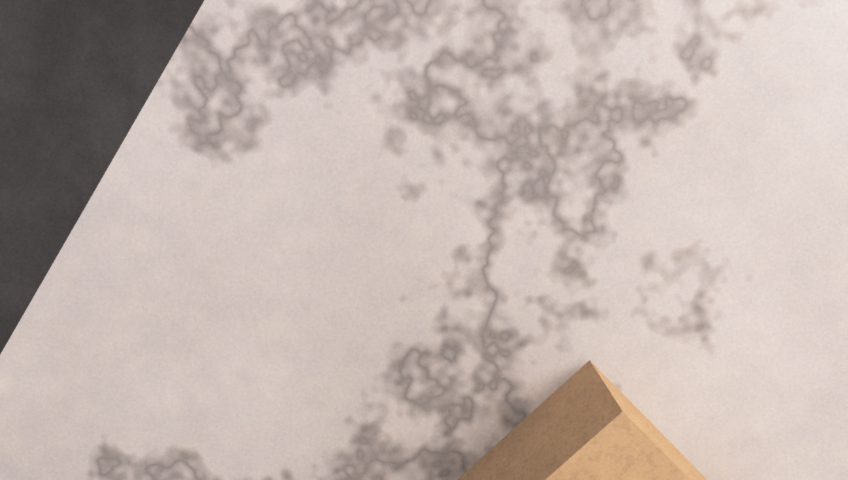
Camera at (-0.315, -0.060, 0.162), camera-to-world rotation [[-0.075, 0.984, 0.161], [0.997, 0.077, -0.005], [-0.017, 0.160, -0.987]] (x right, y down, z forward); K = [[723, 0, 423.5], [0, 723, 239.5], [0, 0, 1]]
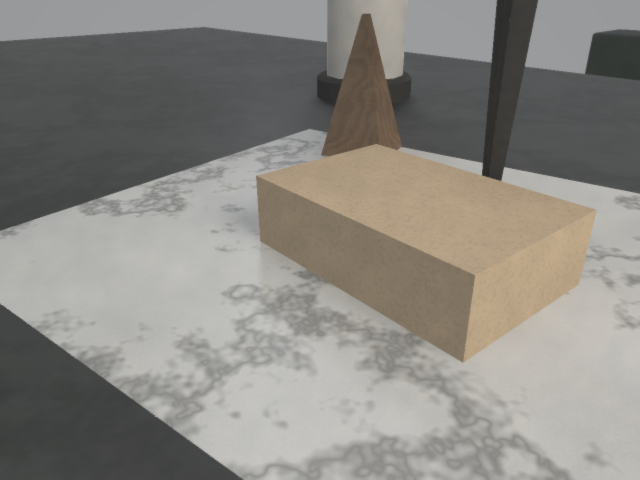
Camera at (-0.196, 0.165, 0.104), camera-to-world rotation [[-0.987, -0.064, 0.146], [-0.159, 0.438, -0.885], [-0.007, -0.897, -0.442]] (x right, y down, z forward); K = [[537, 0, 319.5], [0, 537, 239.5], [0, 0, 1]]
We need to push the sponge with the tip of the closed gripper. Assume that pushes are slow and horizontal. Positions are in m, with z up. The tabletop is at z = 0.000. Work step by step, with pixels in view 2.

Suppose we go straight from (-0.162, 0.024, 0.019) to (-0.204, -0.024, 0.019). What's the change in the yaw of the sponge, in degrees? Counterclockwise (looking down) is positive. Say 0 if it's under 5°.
Center of mass: (409, 227)
Path: (285, 278) to (420, 223)
Looking along the push, its line passes 0.007 m right of the center of mass.
Pushing on the right turns it counterclockwise.
Answer: 8
